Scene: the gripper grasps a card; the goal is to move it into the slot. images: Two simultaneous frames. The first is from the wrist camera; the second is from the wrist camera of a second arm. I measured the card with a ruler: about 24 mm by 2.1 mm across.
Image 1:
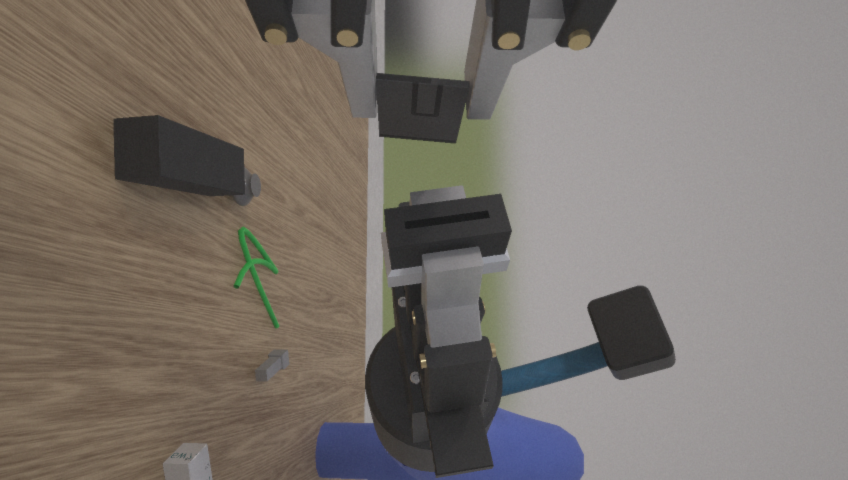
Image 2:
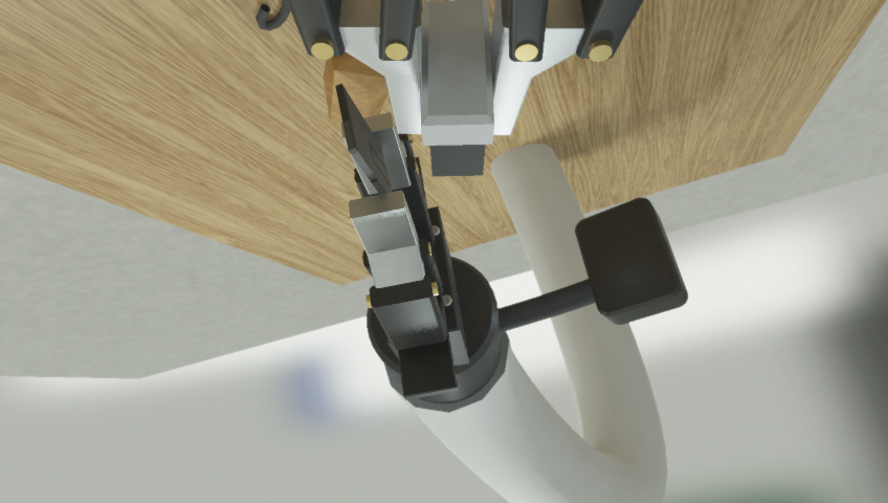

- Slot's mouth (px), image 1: (447, 219)
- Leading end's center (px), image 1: (417, 137)
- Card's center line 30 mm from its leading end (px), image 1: (422, 84)
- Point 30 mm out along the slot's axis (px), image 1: (454, 152)
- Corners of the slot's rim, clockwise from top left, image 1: (404, 221), (487, 210), (489, 217), (405, 229)
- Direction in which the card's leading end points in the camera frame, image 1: [-0.02, 0.27, 0.96]
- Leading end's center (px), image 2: (344, 115)
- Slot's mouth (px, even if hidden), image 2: (456, 121)
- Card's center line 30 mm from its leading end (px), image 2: (383, 173)
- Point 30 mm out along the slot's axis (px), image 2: (456, 181)
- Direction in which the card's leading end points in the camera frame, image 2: [-0.29, -0.40, -0.87]
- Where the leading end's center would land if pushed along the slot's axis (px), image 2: (344, 113)
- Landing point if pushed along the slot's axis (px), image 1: (417, 139)
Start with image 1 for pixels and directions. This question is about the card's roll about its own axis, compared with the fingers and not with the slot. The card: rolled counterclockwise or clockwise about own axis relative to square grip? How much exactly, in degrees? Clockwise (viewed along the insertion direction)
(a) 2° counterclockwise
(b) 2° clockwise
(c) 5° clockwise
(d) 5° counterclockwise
c
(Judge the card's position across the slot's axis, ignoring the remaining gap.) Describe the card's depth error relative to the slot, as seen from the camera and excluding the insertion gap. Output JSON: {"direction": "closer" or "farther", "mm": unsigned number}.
{"direction": "farther", "mm": 29}
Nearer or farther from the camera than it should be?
farther
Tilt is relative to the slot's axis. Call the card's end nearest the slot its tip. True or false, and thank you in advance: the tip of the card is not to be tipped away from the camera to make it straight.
True
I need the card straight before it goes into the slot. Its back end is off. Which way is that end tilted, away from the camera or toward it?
Toward the camera.
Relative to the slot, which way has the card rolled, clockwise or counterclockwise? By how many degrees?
Clockwise, 14°
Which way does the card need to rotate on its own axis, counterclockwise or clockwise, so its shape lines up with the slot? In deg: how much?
Counterclockwise, 14°
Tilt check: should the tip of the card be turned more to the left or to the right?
right
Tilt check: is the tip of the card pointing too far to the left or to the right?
left
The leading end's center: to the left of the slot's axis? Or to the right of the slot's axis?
Left
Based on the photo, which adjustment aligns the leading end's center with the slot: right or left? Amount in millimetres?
Right, 10 mm
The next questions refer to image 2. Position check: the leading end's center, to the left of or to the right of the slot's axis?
Left
